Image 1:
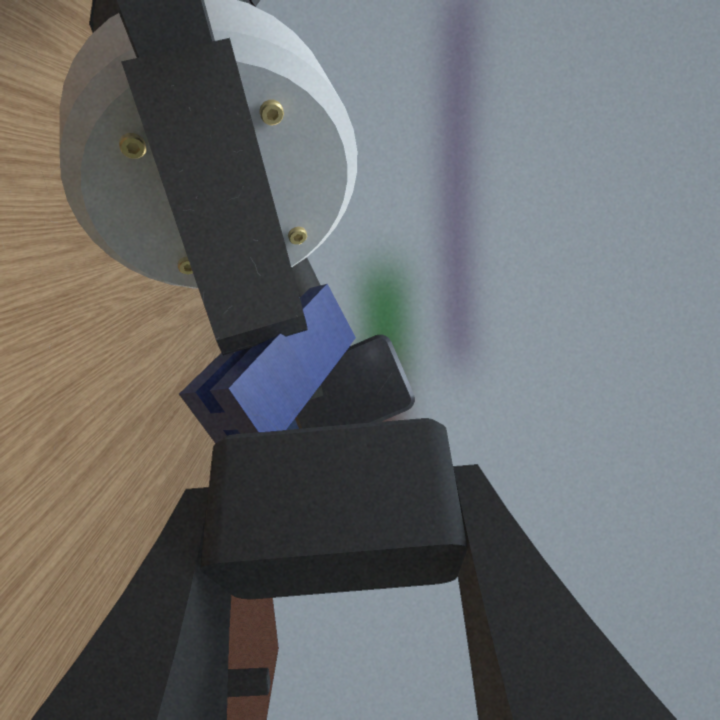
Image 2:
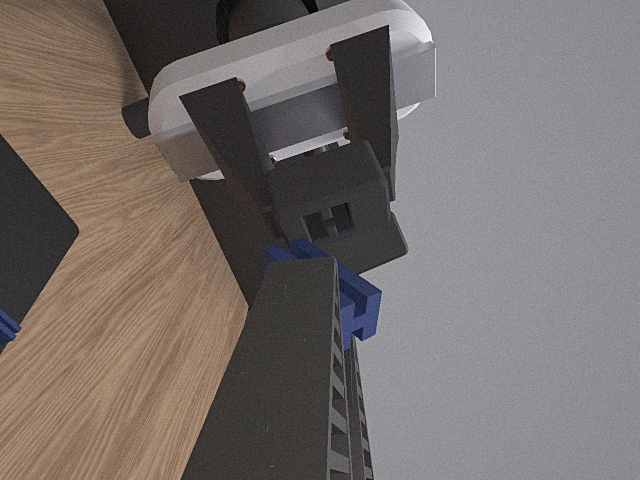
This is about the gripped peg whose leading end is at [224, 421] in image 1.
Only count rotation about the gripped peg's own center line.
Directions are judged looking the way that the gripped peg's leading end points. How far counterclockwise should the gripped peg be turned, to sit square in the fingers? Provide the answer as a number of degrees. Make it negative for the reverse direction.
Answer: 31
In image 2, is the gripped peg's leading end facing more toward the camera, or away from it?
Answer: away
